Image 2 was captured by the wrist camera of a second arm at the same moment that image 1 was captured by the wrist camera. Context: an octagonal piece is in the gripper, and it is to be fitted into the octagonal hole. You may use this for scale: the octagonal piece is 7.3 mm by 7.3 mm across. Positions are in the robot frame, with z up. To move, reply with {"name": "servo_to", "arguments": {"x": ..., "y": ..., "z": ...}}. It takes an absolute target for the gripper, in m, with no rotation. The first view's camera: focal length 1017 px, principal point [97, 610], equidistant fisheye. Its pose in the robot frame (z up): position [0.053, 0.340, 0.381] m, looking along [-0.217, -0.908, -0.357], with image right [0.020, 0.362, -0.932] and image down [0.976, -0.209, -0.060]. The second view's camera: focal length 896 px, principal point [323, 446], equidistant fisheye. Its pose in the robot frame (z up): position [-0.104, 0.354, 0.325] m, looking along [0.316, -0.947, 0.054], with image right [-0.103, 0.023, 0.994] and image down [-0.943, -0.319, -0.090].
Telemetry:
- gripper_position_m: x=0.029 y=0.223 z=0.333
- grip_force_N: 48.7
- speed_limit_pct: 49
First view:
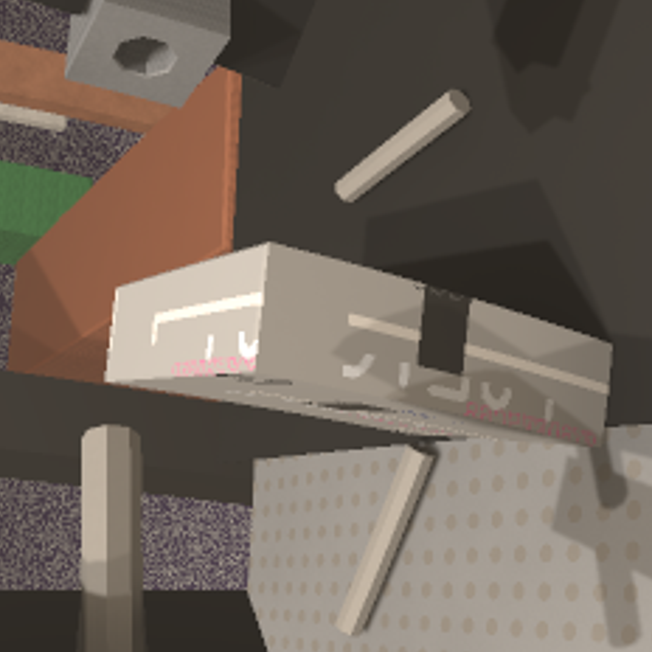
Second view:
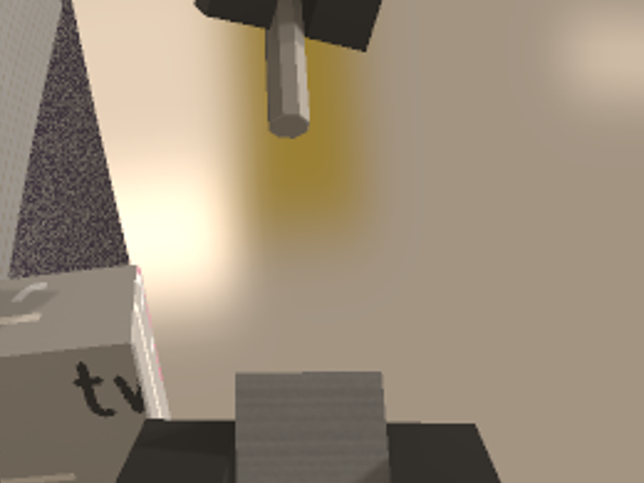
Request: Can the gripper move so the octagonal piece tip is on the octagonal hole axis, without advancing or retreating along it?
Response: {"name": "servo_to", "arguments": {"x": 0.029, "y": 0.230, "z": 0.334}}
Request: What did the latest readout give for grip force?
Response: 48.7 N
